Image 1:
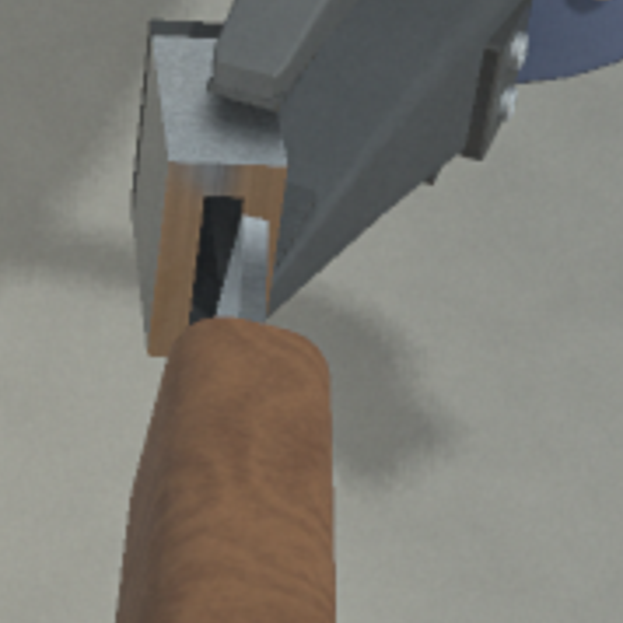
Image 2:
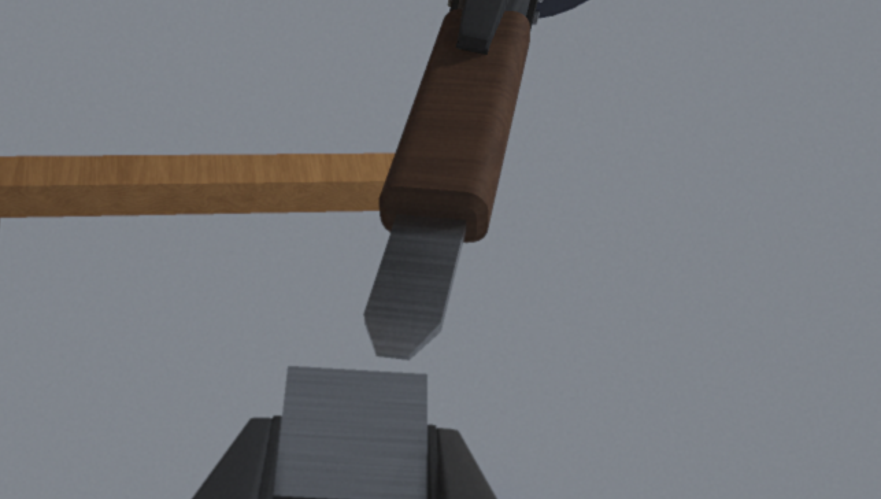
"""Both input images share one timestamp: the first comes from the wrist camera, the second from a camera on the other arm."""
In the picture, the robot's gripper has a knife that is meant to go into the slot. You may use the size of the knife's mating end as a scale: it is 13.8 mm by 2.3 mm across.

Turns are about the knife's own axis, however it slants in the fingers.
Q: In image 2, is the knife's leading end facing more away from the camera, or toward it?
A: toward
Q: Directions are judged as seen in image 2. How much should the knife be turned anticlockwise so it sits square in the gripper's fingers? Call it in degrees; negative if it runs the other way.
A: -11.1
